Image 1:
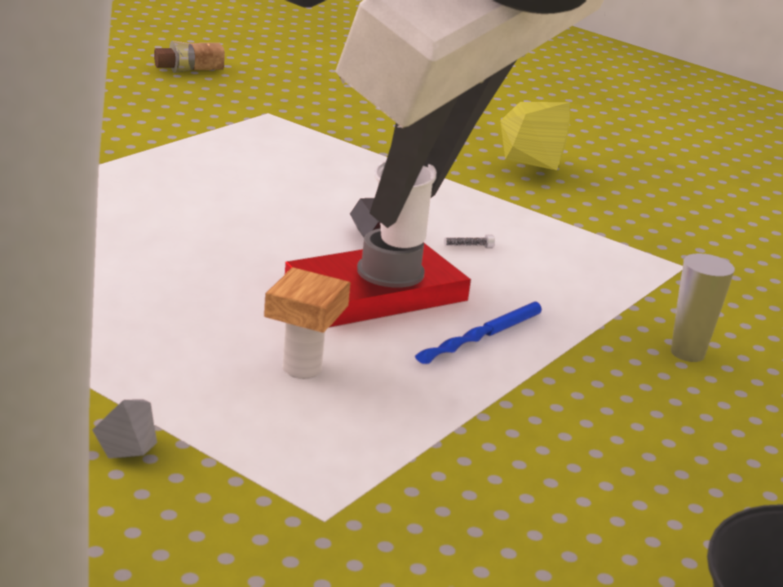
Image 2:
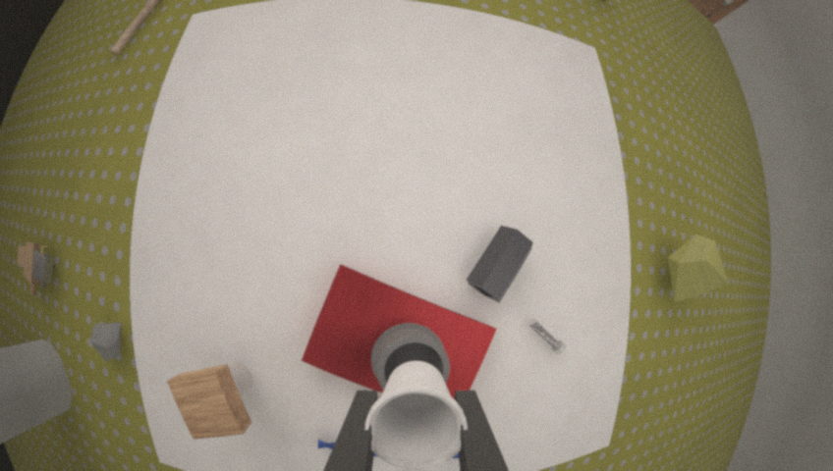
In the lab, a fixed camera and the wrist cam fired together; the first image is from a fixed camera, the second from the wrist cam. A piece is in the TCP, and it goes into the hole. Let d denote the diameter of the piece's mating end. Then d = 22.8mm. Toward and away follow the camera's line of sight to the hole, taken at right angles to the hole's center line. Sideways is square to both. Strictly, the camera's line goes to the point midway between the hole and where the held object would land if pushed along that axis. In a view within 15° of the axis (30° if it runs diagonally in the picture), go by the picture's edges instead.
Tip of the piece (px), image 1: [403, 235]
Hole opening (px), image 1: [394, 240]
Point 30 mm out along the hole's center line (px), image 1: [400, 186]
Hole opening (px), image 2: [414, 370]
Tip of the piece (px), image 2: [416, 386]
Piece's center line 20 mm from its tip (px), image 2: [416, 408]
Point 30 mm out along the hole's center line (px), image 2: [428, 399]
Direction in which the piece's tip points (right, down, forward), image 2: [0.00, 0.07, 1.00]
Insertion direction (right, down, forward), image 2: [-0.16, 0.08, 0.98]
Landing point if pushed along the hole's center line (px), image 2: [414, 382]
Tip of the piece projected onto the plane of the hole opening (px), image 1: [402, 244]

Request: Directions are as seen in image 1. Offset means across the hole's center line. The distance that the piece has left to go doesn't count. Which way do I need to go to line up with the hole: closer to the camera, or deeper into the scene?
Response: Deeper into the scene.

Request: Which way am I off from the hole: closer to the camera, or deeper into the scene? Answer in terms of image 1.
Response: Closer to the camera.

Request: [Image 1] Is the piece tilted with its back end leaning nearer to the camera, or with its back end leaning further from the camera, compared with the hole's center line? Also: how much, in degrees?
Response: 8° nearer

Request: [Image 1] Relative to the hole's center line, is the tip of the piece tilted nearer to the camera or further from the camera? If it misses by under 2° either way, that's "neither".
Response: Further

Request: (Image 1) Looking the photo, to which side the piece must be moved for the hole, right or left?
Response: Left

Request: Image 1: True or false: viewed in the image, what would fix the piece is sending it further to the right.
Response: False
